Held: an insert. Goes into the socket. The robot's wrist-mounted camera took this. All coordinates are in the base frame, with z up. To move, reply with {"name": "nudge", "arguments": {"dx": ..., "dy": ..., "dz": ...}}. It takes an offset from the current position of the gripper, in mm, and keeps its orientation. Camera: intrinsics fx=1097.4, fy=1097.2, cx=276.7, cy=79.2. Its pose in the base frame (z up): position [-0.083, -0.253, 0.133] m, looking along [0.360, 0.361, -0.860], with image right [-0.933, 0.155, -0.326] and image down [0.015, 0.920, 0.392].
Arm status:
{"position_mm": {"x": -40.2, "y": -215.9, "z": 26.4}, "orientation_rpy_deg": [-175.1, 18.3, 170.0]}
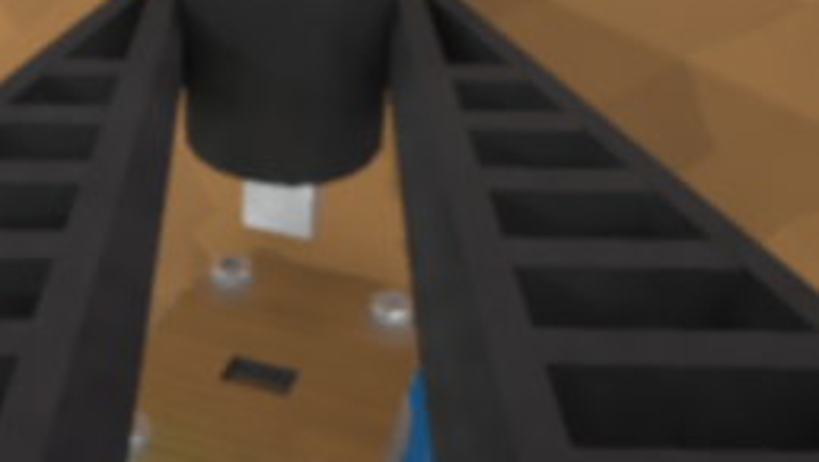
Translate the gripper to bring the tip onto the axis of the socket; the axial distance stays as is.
{"name": "nudge", "arguments": {"dx": 2.4, "dy": -0.5, "dz": -1.1}}
